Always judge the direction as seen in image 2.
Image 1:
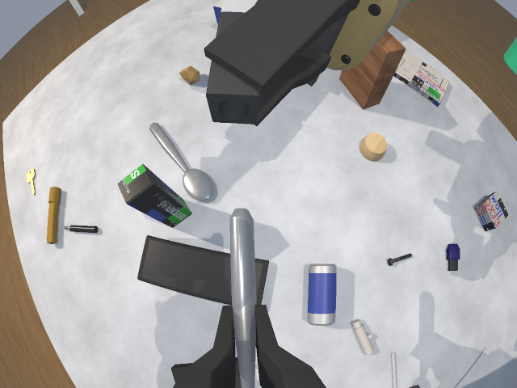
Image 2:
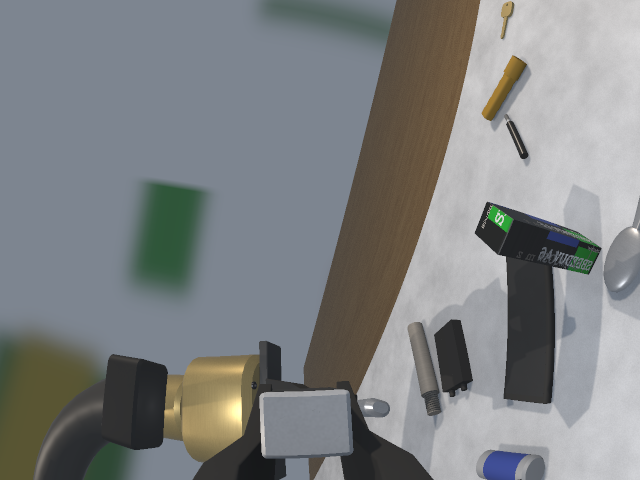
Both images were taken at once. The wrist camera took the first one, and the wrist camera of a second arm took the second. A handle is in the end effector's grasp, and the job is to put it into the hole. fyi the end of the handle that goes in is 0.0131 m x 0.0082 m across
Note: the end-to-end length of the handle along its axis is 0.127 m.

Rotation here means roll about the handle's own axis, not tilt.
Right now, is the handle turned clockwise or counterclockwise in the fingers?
Clockwise
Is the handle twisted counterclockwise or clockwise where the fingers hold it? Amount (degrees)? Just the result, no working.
Clockwise, 22.3°
